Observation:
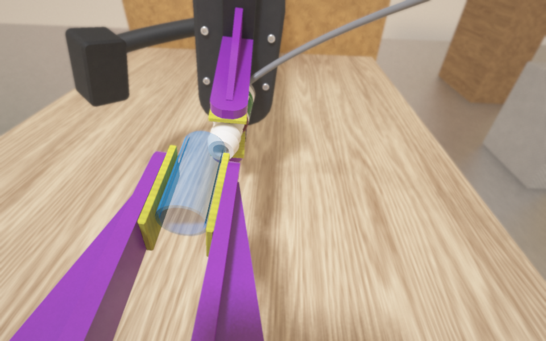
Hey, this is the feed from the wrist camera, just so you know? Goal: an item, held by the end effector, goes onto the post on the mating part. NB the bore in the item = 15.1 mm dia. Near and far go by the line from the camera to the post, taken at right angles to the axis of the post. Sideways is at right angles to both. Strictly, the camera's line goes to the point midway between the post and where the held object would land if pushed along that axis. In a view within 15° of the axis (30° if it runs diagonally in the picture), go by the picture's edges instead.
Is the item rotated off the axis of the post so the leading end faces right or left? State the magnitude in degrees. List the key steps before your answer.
Leading end at (205, 147)
30 mm back along its center line: (187, 204)
If it were straight, that would be at (184, 202)
The difference has a component of 4.0 px right
At about 3.01 px/mm, that's 4.0 / 3.01 = 1.3 mm
Its tail end leans asin(1.3 / 30) = 2° that way, so its leading end points left
So: 2° left
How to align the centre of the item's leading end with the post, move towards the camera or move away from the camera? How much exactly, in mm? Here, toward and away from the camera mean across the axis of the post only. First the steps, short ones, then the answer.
Leading end at (205, 147), post at (221, 151)
Gap along the axis ≈ 7.0 mm
Pushed straight on, it lands at (208, 137)
Its miss has a component of 8.9 px towards the camera
Scale that way ≈ 1.72 px/mm
Offset = 8.9 / 1.72 = 5.2 mm
So: 5.2 mm away
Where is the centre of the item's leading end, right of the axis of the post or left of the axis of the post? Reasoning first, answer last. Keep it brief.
Leading end at (205, 147), post at (221, 151)
Gap along the axis ≈ 7.0 mm
Pushed straight on, it lands at (208, 137)
Its miss has a component of 15.9 px left
Scale that way ≈ 2.32 px/mm
Offset = 15.9 / 2.32 = 6.9 mm
So: Left
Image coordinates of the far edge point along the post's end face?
(217, 159)
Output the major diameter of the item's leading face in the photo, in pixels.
44
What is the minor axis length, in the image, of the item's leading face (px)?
31
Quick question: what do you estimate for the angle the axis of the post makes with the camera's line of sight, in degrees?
42
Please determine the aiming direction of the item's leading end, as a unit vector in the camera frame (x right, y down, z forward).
[0.04, -0.73, 0.68]
